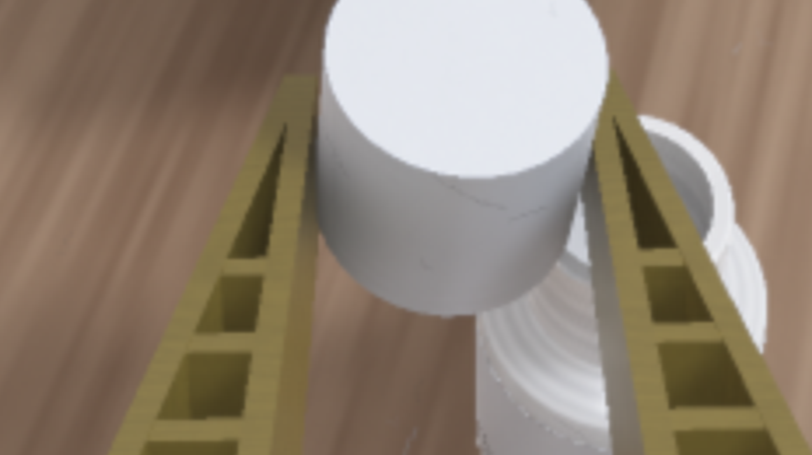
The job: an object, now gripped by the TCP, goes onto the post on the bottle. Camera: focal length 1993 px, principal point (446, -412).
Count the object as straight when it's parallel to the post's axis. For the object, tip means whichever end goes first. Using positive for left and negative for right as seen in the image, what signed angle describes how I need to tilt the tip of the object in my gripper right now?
-6°
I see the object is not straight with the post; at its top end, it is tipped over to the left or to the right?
It is tipped to the right.
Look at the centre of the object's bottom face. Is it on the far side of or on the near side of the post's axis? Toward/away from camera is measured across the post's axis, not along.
Near side
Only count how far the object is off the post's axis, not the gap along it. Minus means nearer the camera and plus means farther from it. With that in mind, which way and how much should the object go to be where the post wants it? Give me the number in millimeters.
+3.4 mm
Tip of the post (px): (629, 199)
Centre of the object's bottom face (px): (444, 196)
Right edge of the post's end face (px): (732, 204)
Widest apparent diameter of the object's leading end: 261 px
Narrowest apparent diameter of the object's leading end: 229 px
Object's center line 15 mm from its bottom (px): (460, 91)
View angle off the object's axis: 32°
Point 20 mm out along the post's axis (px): (641, 61)
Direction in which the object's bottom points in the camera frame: [-0.09, 0.75, 0.65]
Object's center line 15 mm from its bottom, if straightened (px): (441, 91)
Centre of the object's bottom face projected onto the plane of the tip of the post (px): (444, 226)
